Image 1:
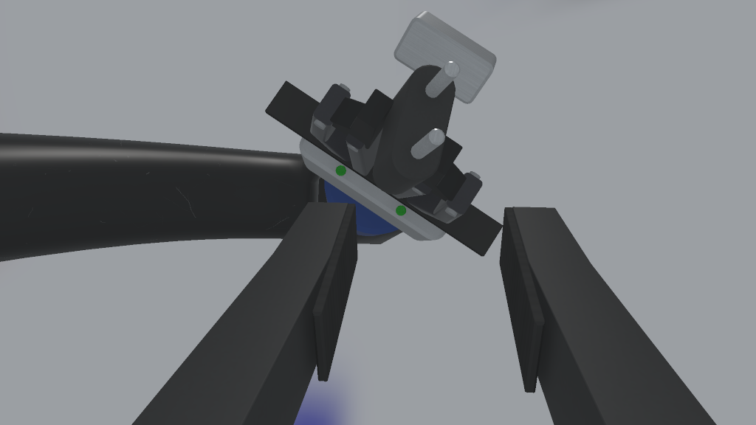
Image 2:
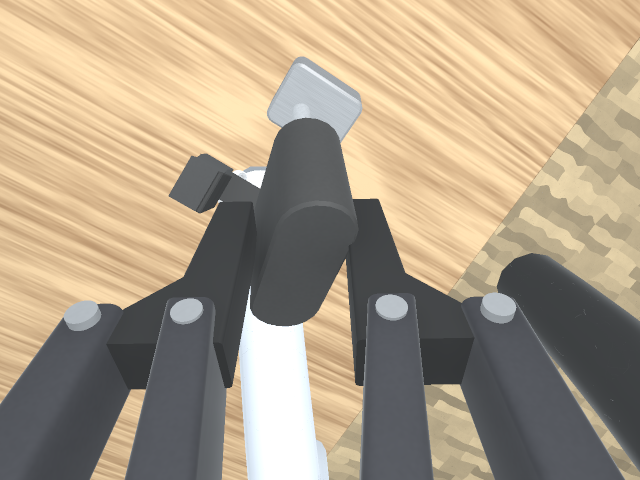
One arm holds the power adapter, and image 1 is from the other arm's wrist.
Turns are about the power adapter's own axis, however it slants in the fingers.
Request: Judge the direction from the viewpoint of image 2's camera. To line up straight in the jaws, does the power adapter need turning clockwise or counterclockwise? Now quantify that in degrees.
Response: counterclockwise, 19.4°
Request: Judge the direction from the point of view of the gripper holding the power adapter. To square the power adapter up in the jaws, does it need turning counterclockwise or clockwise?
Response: counterclockwise
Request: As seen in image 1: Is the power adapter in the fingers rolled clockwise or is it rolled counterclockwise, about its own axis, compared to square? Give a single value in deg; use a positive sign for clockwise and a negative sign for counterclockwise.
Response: -19.4
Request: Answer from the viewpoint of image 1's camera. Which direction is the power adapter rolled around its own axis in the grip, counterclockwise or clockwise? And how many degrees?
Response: counterclockwise, 19.4°
